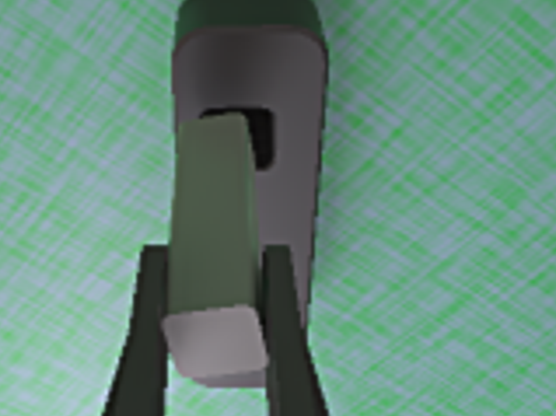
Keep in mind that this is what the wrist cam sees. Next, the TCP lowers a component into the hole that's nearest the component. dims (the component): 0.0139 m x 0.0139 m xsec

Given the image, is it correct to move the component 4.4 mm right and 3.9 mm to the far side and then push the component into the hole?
Not yet. Twist the component 10° clockwise, as seen from its back end. Then make that move, and guide it straight in.
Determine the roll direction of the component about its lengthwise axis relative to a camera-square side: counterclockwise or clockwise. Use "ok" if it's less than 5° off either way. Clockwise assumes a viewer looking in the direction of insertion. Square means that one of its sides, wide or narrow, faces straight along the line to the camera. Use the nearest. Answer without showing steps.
Counterclockwise
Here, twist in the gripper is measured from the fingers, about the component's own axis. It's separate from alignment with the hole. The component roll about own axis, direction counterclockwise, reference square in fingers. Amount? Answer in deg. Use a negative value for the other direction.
10
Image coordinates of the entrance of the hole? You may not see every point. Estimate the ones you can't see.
(237, 140)
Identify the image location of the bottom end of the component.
(216, 145)
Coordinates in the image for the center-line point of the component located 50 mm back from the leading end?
(215, 337)
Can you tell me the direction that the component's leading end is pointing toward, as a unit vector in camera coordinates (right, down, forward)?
[0.02, -0.53, 0.85]
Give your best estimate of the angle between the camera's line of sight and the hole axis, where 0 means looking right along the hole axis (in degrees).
34°
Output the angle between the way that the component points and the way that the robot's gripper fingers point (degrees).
0°
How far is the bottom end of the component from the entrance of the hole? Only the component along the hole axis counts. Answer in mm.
7.5 mm
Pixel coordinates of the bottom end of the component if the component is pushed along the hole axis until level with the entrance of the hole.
(216, 125)
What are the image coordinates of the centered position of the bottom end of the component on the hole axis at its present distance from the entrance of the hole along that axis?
(238, 160)
